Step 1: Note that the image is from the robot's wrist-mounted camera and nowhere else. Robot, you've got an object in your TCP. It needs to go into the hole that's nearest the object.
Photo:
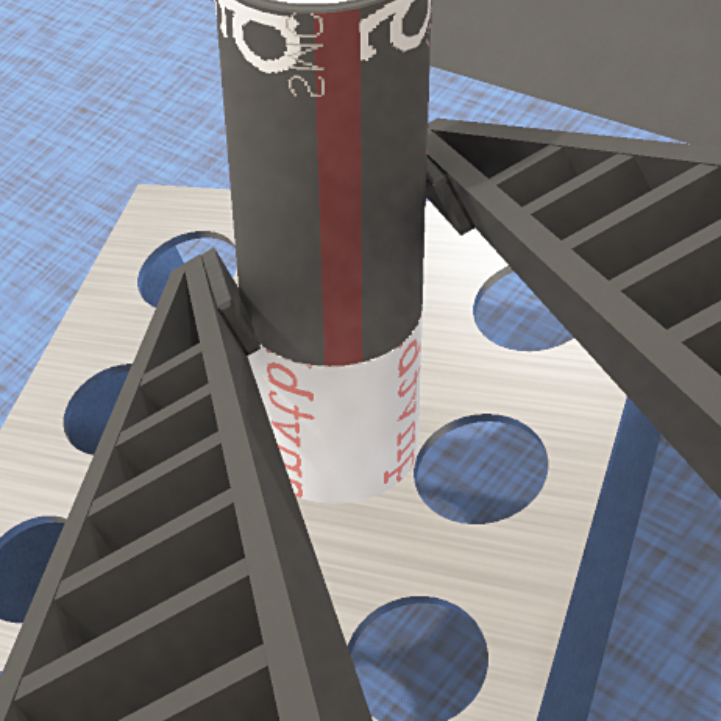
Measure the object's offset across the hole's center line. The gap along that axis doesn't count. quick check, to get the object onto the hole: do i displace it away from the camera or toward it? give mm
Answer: toward the camera, 2 mm

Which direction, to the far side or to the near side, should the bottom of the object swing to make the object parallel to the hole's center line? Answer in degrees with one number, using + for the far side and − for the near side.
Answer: 0.3

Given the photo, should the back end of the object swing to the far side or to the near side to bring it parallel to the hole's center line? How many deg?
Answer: 0.3° to the near side

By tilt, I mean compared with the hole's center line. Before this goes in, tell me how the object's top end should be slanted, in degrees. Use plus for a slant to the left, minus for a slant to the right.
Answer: +14.6°

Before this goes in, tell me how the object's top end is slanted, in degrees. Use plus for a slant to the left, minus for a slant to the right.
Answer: -14.6°

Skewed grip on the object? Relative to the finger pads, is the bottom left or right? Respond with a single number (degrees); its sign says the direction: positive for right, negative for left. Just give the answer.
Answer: -21.1

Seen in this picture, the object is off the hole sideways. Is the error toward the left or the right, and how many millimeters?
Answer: Toward the right, 2 mm
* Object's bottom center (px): (334, 440)
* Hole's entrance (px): (415, 660)
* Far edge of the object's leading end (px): (308, 384)
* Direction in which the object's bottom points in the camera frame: [0.12, 0.75, 0.65]
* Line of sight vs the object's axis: 41.6°
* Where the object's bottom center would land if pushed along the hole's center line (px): (423, 643)
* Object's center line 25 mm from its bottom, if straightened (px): (278, 314)
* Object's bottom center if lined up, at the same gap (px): (323, 458)
